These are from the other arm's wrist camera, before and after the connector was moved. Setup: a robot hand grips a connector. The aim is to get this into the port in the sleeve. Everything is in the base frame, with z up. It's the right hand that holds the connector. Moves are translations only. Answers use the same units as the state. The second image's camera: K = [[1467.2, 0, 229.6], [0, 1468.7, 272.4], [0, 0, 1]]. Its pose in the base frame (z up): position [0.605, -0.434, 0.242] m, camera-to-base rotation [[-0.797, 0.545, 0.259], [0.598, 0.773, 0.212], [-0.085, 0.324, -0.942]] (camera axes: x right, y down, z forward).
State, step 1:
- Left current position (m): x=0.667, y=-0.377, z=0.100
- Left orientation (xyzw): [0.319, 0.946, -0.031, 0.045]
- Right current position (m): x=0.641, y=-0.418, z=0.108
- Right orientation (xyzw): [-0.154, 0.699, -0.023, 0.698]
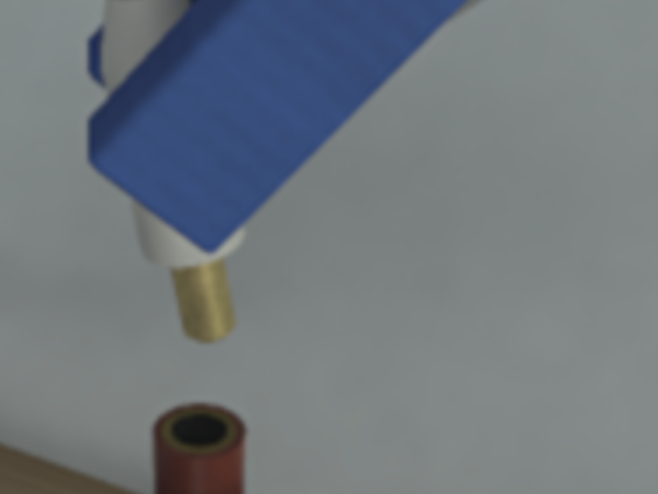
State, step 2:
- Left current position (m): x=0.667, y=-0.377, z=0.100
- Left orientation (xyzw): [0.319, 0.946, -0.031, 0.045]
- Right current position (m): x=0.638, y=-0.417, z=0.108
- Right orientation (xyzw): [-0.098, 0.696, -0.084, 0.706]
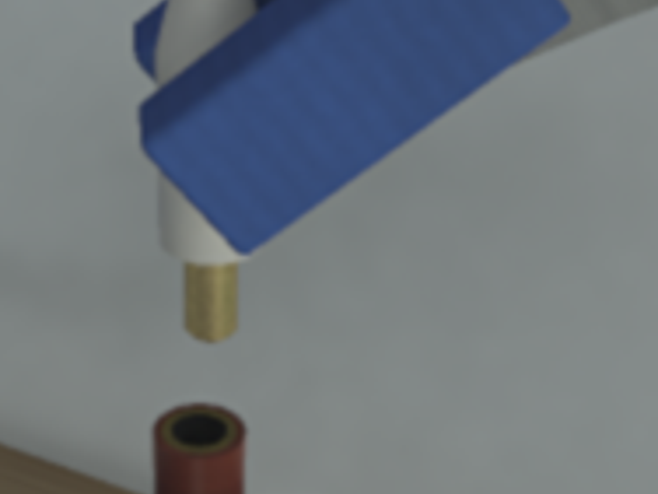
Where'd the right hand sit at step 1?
x=0.641, y=-0.418, z=0.108
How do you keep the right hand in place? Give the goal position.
x=0.638, y=-0.417, z=0.108
